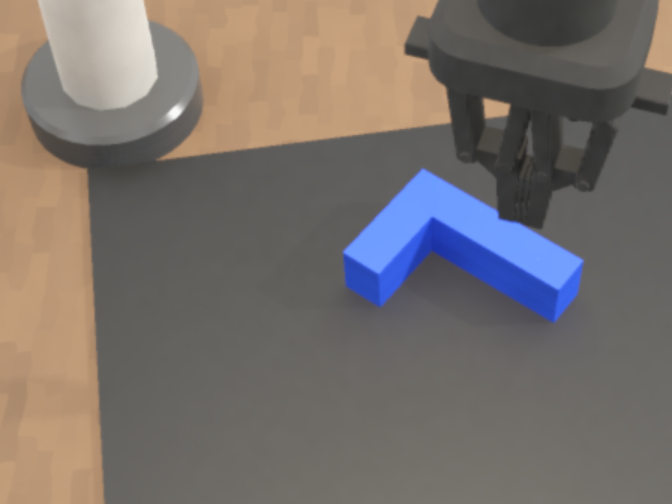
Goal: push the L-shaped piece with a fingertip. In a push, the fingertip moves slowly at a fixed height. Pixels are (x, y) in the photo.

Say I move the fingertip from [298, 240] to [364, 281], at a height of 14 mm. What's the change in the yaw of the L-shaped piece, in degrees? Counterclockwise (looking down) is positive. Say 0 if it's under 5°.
19
